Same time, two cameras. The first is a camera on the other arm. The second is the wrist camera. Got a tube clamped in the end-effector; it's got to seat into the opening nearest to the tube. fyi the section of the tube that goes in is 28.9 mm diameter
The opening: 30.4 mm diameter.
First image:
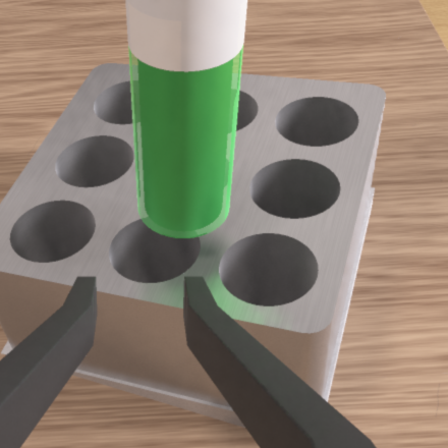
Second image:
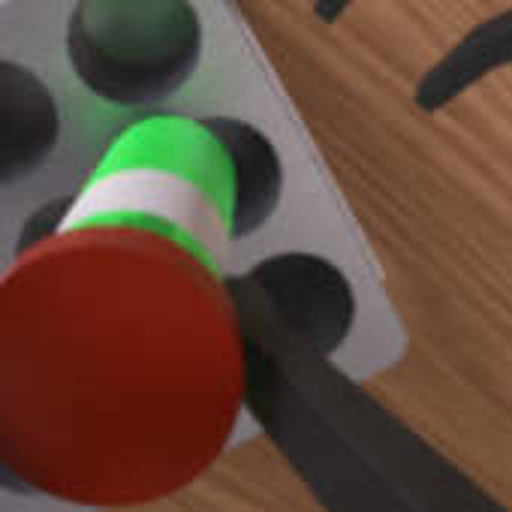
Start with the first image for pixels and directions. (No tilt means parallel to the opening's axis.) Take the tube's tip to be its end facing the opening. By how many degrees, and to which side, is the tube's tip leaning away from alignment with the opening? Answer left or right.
6 degrees, left

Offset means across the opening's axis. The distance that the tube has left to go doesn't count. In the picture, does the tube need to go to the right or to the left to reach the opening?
It needs to go to the left.

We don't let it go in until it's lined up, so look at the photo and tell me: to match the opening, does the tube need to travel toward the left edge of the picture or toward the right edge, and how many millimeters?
Toward the left edge, 11.2 mm

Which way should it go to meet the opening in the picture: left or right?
Left

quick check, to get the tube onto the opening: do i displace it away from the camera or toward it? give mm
toward the camera, 3.9 mm

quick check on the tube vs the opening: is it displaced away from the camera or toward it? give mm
away from the camera, 3.9 mm
